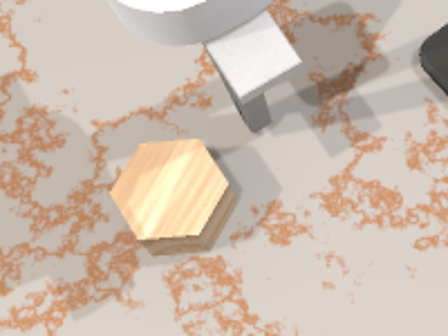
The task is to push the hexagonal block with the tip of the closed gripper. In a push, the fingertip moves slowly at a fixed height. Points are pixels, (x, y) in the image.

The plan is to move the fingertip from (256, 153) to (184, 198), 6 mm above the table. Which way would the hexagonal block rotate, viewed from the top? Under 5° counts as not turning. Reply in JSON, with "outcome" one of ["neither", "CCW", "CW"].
{"outcome": "neither"}
